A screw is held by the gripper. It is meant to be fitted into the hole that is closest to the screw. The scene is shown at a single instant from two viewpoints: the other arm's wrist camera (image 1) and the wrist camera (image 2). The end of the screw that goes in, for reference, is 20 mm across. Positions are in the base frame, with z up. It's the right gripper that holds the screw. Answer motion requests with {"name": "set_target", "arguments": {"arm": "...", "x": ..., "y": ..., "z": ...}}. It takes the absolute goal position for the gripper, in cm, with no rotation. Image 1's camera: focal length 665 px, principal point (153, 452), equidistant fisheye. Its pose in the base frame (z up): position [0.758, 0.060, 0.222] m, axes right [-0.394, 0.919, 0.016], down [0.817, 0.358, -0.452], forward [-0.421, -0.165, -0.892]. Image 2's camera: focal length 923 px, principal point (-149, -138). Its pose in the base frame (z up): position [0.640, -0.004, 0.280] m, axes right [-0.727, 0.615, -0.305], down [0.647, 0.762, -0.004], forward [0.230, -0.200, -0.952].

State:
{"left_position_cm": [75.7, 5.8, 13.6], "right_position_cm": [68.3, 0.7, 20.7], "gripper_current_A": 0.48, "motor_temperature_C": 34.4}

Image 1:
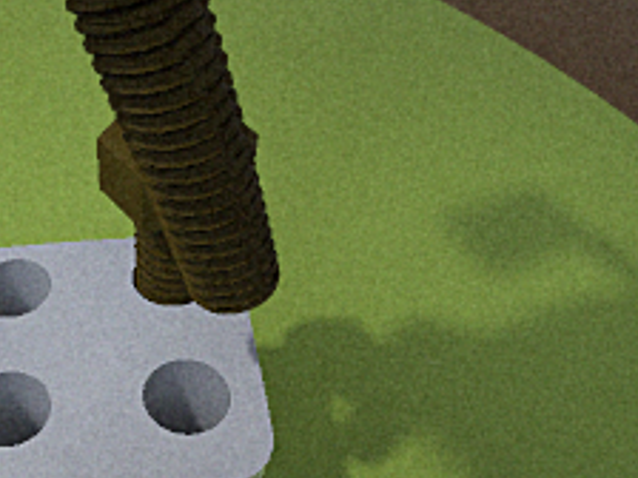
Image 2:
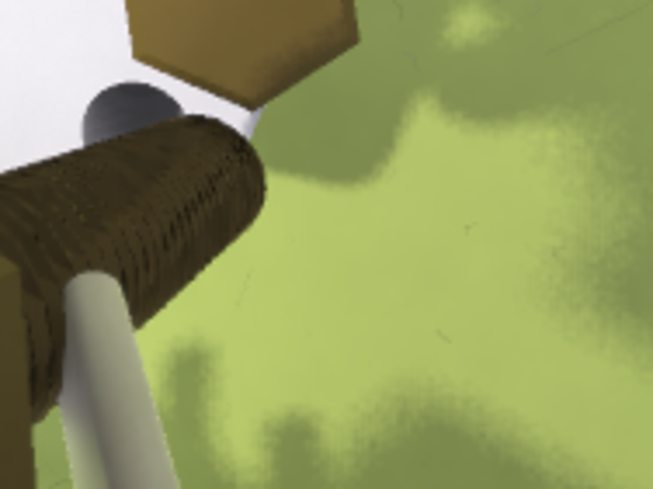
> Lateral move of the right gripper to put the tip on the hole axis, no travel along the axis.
{"name": "set_target", "arguments": {"arm": "right", "x": 69.4, "y": 0.3, "z": 20.7}}
